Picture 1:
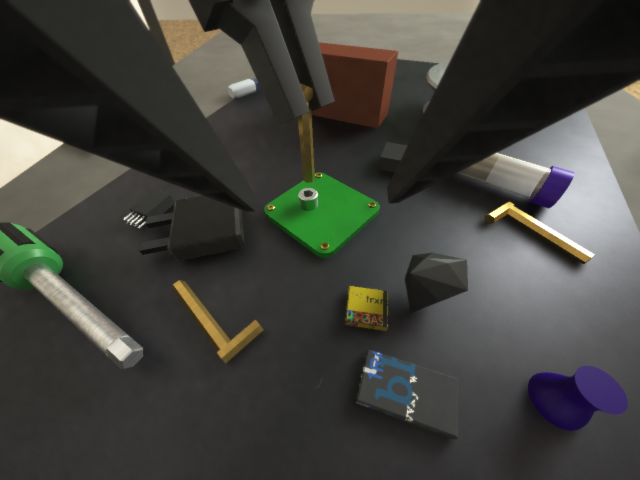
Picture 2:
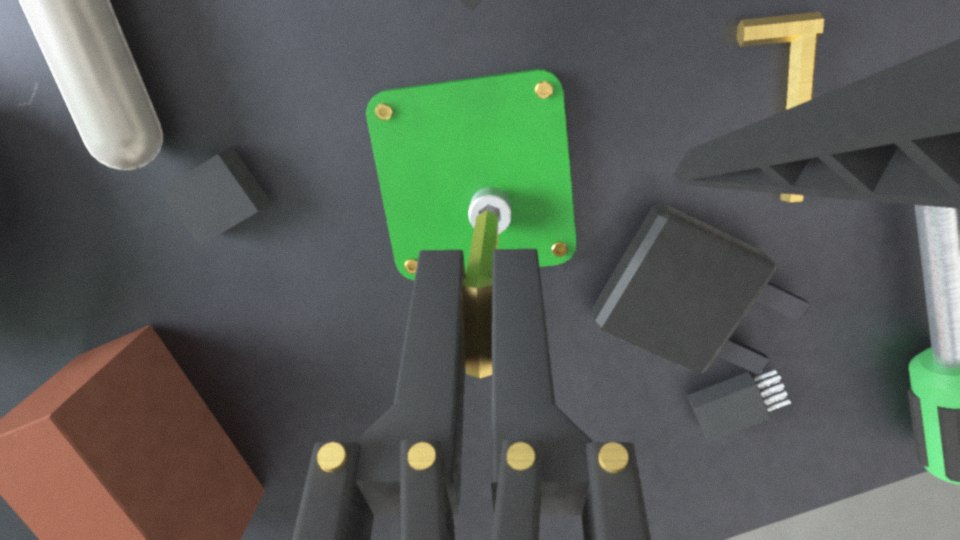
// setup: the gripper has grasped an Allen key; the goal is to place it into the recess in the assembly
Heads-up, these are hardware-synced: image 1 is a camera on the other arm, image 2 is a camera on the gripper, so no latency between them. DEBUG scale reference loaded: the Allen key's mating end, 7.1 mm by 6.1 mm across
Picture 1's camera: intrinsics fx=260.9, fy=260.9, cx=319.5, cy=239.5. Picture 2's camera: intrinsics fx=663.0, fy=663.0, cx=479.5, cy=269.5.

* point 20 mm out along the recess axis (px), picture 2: [487, 238]
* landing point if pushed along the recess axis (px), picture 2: [488, 209]
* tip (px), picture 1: [309, 180]
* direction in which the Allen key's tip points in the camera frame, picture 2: [0.05, -0.38, 0.92]
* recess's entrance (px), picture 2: [489, 215]
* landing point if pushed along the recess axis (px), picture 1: [310, 194]
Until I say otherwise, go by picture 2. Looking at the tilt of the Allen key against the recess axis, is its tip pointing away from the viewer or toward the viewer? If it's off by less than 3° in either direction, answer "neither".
neither
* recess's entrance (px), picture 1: [307, 193]
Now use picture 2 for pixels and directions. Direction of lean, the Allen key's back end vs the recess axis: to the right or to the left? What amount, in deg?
0.6° left
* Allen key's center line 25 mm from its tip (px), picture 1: [306, 141]
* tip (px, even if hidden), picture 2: [487, 221]
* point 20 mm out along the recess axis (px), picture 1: [305, 167]
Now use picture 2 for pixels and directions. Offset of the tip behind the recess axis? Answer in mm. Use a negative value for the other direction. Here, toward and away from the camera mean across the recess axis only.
-1.9
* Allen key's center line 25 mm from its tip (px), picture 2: [483, 254]
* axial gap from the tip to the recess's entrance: 11.7 mm
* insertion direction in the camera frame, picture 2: [0.04, -0.37, 0.93]
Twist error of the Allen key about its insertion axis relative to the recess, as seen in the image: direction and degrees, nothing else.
clockwise 6.1°
